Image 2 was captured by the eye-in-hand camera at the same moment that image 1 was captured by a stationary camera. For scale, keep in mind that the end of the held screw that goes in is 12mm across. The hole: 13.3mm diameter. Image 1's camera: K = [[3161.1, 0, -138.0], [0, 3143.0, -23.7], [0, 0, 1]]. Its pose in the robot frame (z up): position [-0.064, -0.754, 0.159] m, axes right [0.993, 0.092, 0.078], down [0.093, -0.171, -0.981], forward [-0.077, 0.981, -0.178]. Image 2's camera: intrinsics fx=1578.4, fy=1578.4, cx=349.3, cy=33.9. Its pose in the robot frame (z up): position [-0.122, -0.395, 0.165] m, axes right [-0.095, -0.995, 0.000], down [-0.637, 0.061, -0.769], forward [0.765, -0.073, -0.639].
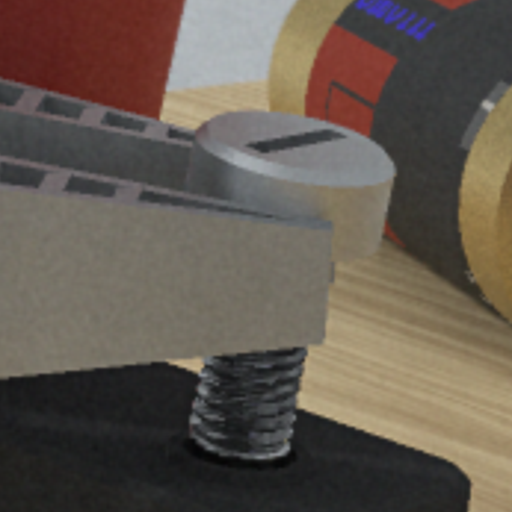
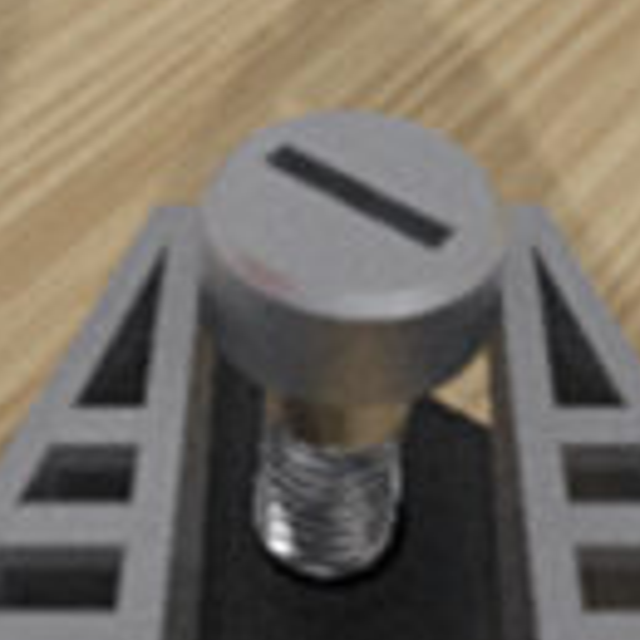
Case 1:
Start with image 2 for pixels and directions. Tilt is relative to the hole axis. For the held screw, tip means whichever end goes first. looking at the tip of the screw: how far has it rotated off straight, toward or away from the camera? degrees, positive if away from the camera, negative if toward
-5°
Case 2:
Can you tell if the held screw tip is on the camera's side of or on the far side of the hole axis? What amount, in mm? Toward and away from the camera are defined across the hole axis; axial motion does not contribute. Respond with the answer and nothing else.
Camera's side, 0.3 mm
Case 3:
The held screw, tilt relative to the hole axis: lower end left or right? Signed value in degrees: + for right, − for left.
-4
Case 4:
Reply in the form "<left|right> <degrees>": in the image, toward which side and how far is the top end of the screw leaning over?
right 4
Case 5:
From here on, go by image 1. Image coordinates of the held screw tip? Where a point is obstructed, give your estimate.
(237, 441)
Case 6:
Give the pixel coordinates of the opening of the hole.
(239, 450)
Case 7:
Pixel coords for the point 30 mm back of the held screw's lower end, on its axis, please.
(285, 200)
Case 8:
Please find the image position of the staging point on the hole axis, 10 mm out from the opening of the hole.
(248, 368)
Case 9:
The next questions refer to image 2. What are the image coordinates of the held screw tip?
(323, 521)
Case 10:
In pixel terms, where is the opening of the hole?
(333, 522)
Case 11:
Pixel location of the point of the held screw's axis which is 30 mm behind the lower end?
(349, 267)
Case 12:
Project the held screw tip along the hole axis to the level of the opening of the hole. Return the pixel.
(324, 526)
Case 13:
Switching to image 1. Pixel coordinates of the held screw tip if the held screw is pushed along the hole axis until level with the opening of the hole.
(237, 448)
